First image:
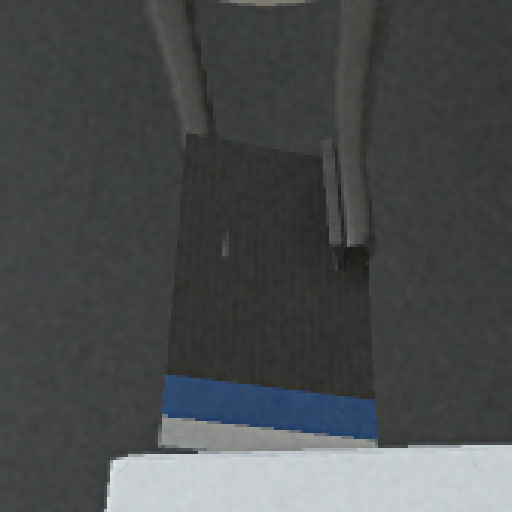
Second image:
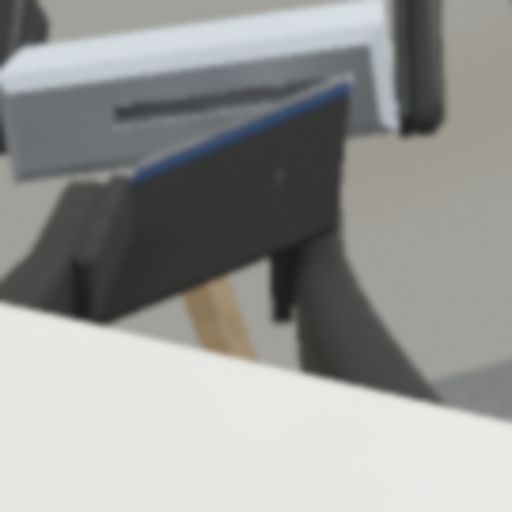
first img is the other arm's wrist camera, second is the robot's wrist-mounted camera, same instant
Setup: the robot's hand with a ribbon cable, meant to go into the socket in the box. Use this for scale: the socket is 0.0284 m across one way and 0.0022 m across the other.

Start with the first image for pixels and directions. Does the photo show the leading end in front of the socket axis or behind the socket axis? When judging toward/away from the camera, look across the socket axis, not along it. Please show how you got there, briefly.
The first image: leading end at x=271, y=458, socket at x=286, y=471
The second image: leading end at x=246, y=119, socket at x=230, y=101
Let g be the gap along the axis, d the offset away from the first image's camera, and s the offset to the right in the first image
s ≈ -1.8 mm
In the first image it looks 1.5 mm out along the axis: 0.86 g - 0.51 d = 1.5
In the second image it looks 1.4 mm out along the axis: 0.29 g + 0.82 d + 0.49 s = 1.4
Solving: g = 2.8 mm, d = 1.8 mm
Answer: behind
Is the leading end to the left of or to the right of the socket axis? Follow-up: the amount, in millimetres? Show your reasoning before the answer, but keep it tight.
Leading end at x=271, y=458, socket at x=286, y=471
Gap along the axis ≈ 2.8 mm
Pushed straight in, it lands at x=271, y=478
Its miss has a component of 15.1 px to the left
Scale that way ≈ 8.42 px/mm
Offset = 15.1 / 8.42 = 1.8 mm
Answer: 1.8 mm left
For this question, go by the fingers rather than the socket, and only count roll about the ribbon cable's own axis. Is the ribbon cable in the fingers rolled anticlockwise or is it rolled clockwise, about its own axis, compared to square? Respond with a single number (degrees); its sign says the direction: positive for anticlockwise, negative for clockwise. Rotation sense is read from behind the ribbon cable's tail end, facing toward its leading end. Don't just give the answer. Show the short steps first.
Across its leading end, its midline runs from x=162, y=447 to x=374, y=469
Square in the fingers, that would run from x=164, y=468 to x=378, y=449
So it's rolled about 23° anticlockwise
Answer: 23
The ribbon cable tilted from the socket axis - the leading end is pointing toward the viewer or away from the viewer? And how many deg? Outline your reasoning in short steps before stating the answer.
Leading end at x=271, y=458
50 mm back along its center line: x=276, y=162
If it were straight, that would be at x=275, y=169
The difference has a component of 7.8 px toward the viewer
At about 4.86 px/mm, that's 7.8 / 4.86 = 1.6 mm
Its tail end leans asin(1.6 / 50) = 2° that way, so its leading end points away from the viewer
Answer: 2° away
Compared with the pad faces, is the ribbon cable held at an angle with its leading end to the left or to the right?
left
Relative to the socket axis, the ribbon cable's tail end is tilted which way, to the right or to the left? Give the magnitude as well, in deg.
0°
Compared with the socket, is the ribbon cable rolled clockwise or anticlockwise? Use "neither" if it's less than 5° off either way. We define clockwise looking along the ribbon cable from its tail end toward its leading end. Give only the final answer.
anticlockwise
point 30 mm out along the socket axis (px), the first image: x=286, y=278
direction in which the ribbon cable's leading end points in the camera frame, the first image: [0.05, 0.80, -0.60]
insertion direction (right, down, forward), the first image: [0.06, 0.78, -0.62]
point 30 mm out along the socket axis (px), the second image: x=200, y=186
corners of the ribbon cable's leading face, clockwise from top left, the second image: x=144, y=158, x=347, y=72, x=349, y=78, x=146, y=164
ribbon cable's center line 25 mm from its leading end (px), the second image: x=221, y=185
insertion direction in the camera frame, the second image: [0.04, -0.13, 0.99]
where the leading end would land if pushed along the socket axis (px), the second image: x=248, y=112
